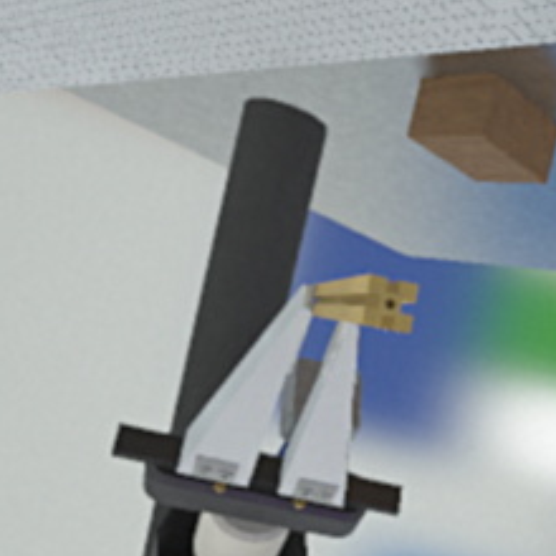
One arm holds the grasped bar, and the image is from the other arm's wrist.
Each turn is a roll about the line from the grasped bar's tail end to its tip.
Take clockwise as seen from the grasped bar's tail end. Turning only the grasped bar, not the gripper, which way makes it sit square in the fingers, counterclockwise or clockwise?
counterclockwise
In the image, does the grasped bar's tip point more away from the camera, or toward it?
toward
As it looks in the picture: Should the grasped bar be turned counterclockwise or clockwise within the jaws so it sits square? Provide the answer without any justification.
clockwise
